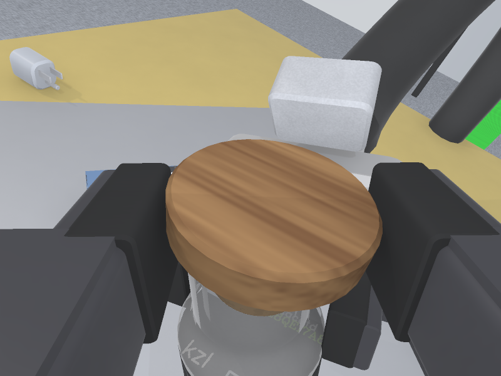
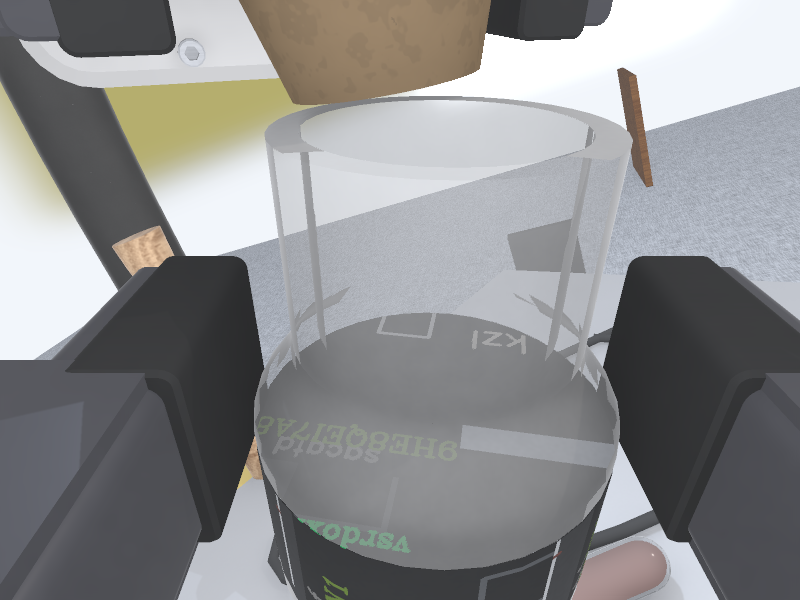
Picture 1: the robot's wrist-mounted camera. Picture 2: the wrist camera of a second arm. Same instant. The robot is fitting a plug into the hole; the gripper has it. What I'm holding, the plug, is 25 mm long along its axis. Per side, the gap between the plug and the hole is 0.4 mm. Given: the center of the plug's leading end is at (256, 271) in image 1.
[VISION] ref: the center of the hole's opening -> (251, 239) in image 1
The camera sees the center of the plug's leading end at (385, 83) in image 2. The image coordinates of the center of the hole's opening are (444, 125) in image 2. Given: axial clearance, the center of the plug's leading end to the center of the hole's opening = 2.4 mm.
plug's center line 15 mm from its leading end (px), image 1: (267, 225)
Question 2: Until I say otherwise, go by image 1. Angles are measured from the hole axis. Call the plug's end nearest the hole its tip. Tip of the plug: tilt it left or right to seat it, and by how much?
Right by 8.1°
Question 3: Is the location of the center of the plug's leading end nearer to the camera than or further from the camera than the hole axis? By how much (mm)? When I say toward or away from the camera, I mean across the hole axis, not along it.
nearer, 14 mm
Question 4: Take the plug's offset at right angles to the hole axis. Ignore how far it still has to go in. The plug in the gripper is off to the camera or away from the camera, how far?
To the camera, 14 mm.
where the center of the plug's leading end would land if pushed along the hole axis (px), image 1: (256, 278)
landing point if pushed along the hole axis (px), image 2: (385, 103)
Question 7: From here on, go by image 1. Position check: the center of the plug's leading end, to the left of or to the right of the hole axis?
right
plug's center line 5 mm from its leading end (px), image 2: (377, 38)
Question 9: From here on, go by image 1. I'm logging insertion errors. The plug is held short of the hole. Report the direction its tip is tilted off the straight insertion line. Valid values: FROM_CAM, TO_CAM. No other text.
FROM_CAM
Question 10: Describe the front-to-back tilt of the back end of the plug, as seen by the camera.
Leaning toward the camera
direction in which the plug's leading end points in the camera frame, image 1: [-0.14, 0.79, 0.59]
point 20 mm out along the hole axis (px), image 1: (251, 177)
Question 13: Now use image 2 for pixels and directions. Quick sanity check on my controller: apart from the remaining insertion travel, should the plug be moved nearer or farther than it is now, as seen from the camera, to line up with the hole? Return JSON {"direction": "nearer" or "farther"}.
{"direction": "nearer"}
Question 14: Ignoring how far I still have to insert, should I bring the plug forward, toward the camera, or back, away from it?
I should bring it forward.
